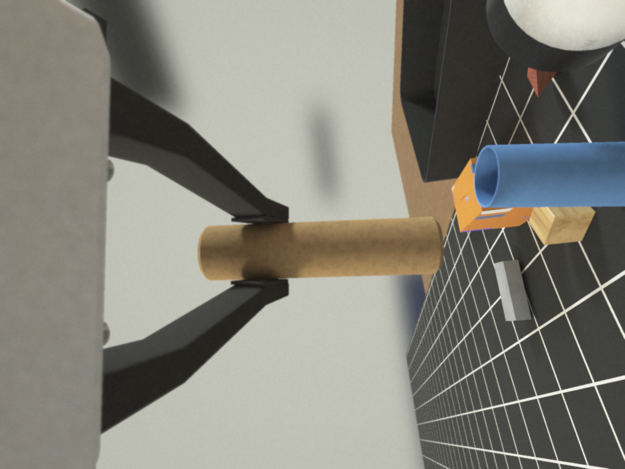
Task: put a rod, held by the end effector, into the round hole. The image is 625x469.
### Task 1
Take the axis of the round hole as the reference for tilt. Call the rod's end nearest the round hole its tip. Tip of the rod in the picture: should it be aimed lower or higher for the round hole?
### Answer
lower
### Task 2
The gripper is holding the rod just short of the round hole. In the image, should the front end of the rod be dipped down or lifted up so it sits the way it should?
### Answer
down
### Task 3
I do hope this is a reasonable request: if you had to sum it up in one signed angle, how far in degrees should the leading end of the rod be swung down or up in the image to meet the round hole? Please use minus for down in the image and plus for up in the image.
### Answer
-2°
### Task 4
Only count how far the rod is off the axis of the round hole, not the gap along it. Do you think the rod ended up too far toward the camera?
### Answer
Yes
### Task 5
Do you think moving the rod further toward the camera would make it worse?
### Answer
Yes
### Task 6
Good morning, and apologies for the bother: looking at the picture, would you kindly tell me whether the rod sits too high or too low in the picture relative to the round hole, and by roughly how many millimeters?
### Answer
Too low, by 31 mm
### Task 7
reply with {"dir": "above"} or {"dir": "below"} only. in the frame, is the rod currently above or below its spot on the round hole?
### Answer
{"dir": "below"}
